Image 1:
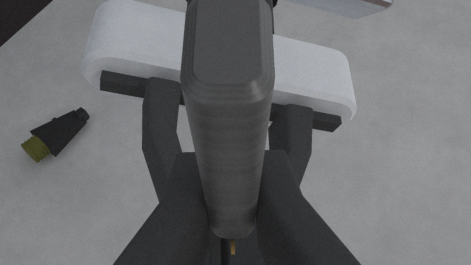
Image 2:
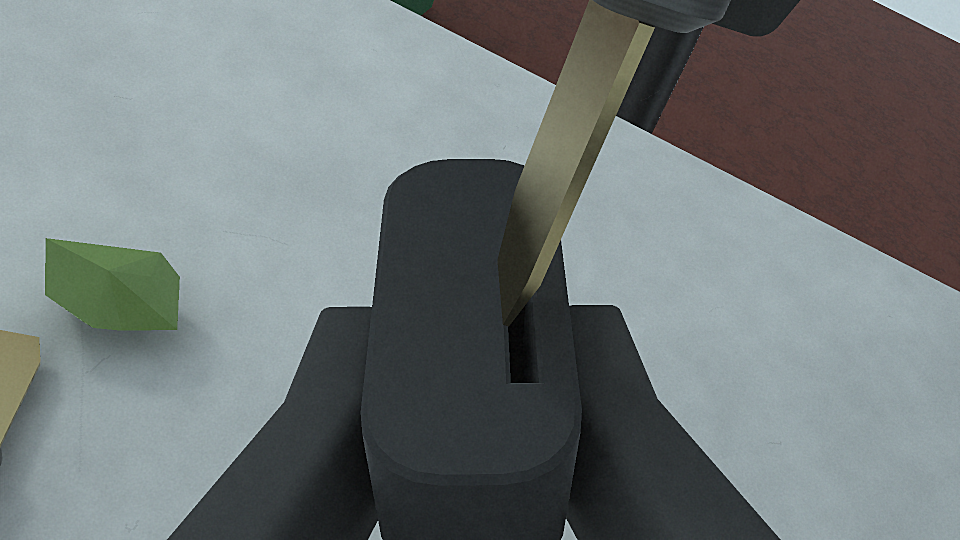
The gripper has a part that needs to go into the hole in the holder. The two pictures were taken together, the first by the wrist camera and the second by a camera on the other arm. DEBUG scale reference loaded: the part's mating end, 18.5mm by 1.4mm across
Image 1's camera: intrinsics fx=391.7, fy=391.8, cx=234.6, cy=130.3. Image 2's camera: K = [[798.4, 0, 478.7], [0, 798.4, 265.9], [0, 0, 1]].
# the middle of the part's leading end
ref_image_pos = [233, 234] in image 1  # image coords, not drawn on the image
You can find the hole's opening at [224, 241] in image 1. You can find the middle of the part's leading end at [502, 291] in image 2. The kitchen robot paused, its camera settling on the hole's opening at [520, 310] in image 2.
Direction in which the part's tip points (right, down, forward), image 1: [0.00, 0.49, 0.87]
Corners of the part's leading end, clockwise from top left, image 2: [497, 260], [502, 261], [508, 326], [502, 325]
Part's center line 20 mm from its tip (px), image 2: [566, 136]
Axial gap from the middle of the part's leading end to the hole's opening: 4.5 mm
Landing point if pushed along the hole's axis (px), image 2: [501, 317]
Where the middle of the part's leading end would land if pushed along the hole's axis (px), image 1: [230, 239]
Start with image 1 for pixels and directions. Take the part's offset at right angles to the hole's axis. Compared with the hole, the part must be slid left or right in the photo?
Left
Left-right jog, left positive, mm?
2.2 mm
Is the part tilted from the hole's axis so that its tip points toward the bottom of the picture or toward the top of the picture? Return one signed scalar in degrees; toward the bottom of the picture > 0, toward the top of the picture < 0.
-11.4
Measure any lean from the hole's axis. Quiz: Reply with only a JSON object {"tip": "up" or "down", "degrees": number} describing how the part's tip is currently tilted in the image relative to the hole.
{"tip": "up", "degrees": 11.4}
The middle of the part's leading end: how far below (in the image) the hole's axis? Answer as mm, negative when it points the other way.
-1.2
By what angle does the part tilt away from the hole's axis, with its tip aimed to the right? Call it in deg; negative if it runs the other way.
+17.2
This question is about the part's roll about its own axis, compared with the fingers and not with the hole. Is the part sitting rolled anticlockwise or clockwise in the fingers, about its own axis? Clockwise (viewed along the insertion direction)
Clockwise
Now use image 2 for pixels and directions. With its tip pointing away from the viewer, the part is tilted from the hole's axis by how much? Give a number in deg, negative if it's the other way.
-12.5
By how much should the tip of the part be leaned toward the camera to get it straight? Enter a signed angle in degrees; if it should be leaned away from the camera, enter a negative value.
-12.5°
